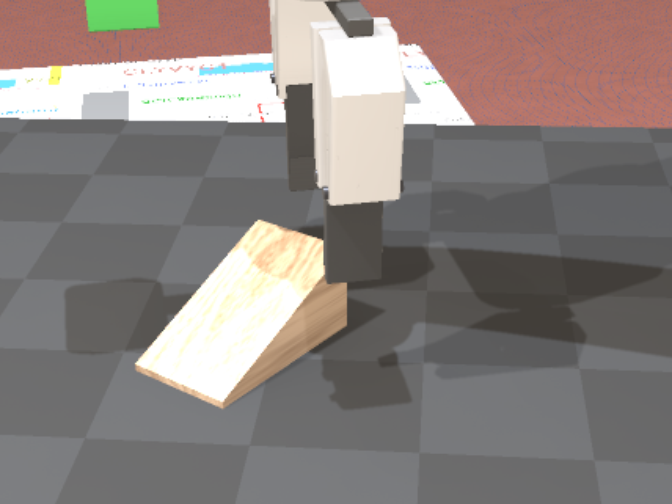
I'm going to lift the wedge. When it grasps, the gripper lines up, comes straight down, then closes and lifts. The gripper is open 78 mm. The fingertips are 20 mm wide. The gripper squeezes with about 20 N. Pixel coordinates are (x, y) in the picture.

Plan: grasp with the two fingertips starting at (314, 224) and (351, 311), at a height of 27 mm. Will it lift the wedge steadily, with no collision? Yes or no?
No
